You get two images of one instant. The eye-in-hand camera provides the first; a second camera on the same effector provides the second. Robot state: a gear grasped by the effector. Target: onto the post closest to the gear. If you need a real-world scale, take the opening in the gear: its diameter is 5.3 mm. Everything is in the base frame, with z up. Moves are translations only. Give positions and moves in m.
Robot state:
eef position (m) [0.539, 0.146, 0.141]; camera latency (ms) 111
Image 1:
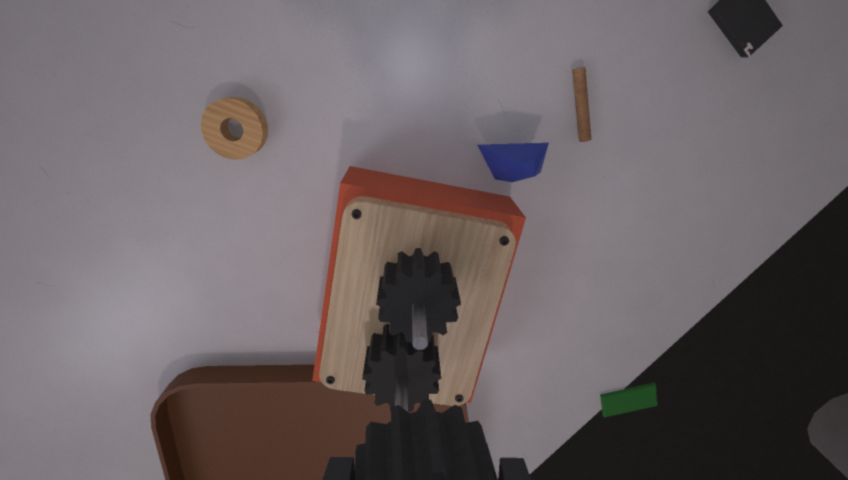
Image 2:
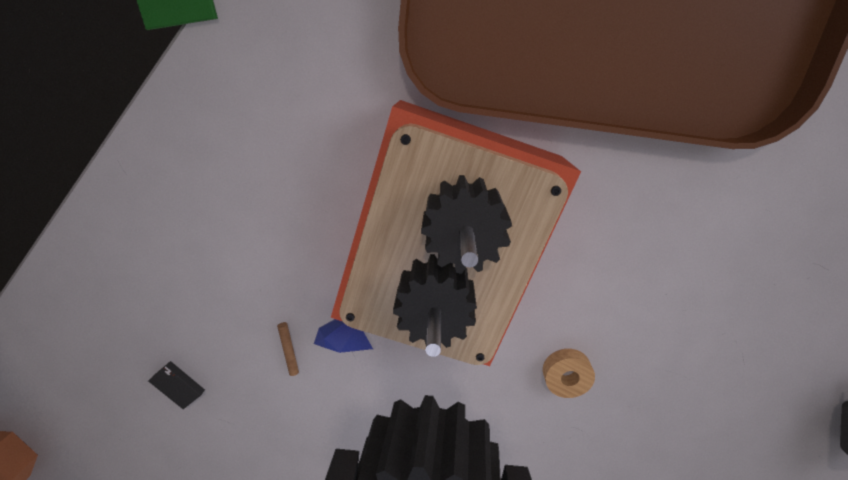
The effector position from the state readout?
[0.539, 0.146, 0.141]
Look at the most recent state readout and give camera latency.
111 ms
